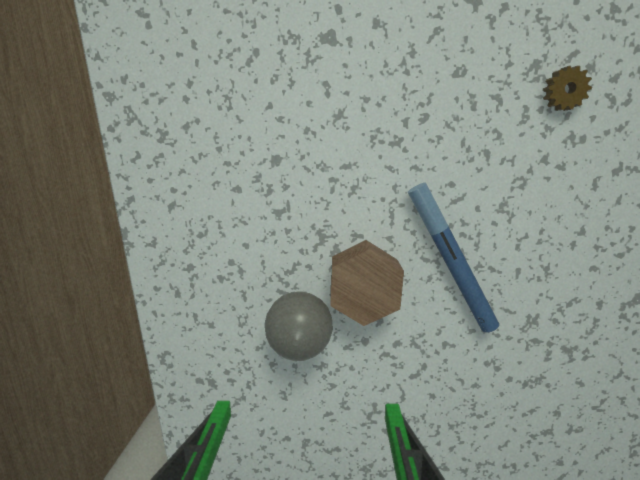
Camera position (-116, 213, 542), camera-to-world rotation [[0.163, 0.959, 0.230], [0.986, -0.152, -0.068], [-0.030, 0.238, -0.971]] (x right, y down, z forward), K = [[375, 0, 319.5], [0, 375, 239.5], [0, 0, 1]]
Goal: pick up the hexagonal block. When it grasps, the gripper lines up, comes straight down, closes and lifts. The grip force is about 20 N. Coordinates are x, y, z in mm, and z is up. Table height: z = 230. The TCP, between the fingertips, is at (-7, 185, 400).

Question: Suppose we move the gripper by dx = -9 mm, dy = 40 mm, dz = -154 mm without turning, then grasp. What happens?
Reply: It's held firmly, and lifts cleanly.
